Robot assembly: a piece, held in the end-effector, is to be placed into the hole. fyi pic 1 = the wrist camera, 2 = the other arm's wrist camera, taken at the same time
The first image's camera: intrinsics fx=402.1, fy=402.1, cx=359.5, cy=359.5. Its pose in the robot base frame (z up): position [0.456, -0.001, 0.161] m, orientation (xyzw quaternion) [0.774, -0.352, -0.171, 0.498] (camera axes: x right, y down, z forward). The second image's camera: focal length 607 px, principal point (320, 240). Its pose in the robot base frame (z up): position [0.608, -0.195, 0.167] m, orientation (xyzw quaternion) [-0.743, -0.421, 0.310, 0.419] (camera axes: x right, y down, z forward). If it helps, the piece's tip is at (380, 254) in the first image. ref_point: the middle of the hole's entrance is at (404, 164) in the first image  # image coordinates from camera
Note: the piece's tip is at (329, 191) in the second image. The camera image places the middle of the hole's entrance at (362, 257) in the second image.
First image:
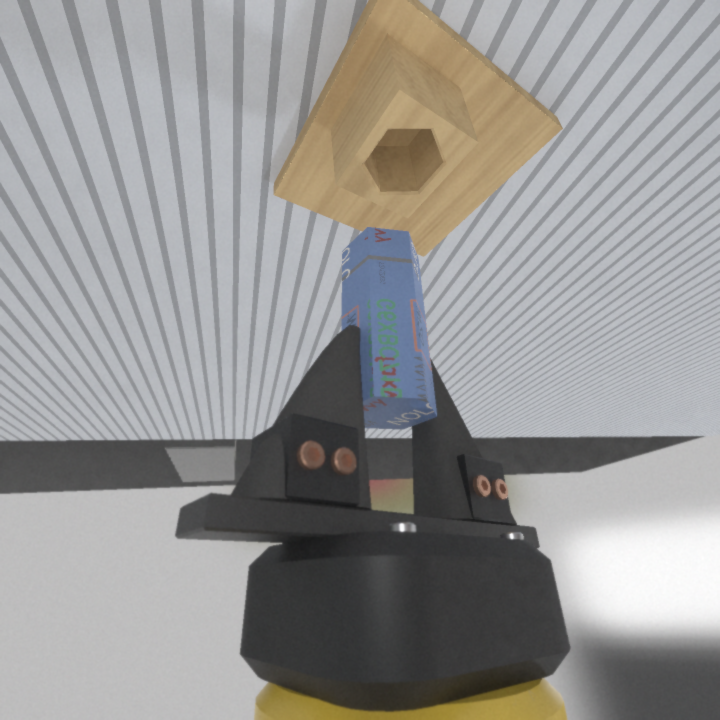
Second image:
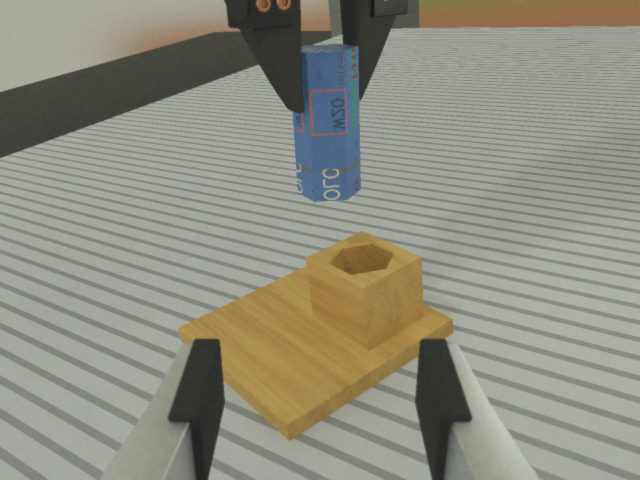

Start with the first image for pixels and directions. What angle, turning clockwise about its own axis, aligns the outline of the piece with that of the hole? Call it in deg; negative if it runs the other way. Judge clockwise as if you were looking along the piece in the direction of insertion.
-6
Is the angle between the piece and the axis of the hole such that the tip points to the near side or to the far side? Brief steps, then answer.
Tip at (380, 254)
50 mm back along its center line: (388, 383)
If it were straight, that would be at (399, 385)
The difference has a component of 3.6 px to the near side
At about 1.33 px/mm, that's 3.6 / 1.33 = 2.7 mm
Its tail end leans asin(2.7 / 50) = 3° that way, so its tip points to the far side
=> far side
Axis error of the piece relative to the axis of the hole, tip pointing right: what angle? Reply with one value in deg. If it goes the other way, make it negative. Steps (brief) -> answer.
Tip at (380, 254)
50 mm back along its center line: (388, 383)
If it were straight, that would be at (399, 385)
The difference has a component of 9.9 px left
At about 3.4 px/mm, that's 9.9 / 3.4 = 2.9 mm
Its tail end leans asin(2.9 / 50) = 3° that way, so its tip points right
=> 3
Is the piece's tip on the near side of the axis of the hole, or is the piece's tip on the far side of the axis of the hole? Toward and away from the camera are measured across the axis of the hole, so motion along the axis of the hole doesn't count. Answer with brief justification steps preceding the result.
The first image: tip at (380, 254), hole at (404, 164)
The second image: tip at (329, 191), hole at (362, 257)
Let g be the gap along the axis, d the offset away from the first image's camera, and s the offset to the right in the first image
s ≈ -13.2 mm
In the first image it looks 25.9 mm out along the axis: 0.63 g + 0.78 d + 0.05 s = 25.9
In the second image it looks 29.8 mm out along the axis: 0.87 g + 0.05 d - 0.49 s = 29.8
Solving: g = 26.1 mm, d = 13.0 mm
=> far side
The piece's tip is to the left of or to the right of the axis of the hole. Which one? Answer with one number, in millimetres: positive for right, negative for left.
-13.2
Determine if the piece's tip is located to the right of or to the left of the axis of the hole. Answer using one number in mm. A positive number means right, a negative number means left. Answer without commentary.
-13.2
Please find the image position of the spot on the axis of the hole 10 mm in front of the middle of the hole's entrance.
(408, 184)
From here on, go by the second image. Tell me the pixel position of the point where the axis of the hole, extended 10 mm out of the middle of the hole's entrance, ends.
(360, 236)
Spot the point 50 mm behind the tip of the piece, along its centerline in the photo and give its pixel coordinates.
(324, 73)
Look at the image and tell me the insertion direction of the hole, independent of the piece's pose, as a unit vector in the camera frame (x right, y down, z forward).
[0.11, 0.88, 0.46]
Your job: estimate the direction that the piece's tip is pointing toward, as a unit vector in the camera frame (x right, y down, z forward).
[0.05, 0.91, 0.41]
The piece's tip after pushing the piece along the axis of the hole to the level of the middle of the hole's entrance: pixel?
(335, 243)
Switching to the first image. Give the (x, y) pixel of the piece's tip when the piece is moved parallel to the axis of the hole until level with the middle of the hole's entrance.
(373, 202)
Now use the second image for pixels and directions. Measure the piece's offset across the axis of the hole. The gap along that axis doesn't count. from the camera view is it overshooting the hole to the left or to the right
to the left
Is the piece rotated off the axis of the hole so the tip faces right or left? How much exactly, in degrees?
left, 4°
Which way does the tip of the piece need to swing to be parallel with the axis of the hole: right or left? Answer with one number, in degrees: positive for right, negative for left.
4
